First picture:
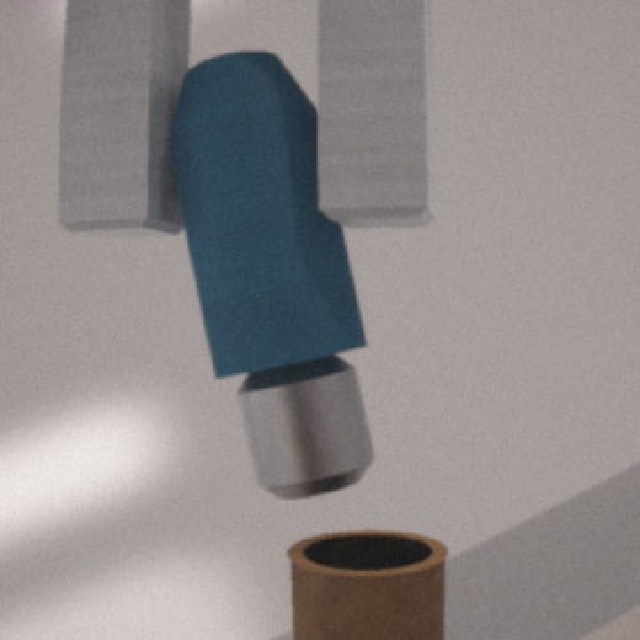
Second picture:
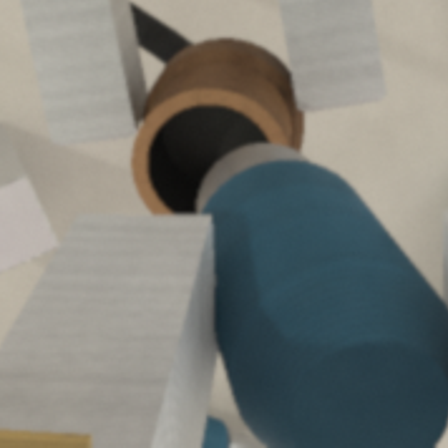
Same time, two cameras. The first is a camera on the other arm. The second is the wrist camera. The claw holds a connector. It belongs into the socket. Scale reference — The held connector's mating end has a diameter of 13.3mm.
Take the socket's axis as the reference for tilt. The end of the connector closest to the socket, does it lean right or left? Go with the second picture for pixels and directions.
It leans left.

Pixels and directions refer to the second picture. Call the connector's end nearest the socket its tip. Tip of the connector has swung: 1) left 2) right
1

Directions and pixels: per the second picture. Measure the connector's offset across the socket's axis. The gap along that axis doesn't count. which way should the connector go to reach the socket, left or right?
left

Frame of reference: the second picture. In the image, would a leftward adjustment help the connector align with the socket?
Yes

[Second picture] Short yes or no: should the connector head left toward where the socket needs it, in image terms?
Yes

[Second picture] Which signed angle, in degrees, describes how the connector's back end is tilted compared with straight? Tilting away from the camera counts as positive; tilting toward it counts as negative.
-3.0°

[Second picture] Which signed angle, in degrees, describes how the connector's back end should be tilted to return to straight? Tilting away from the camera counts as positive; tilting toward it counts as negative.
+3.0°

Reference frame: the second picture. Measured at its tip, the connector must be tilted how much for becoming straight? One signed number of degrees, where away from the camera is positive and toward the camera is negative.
-3.0°
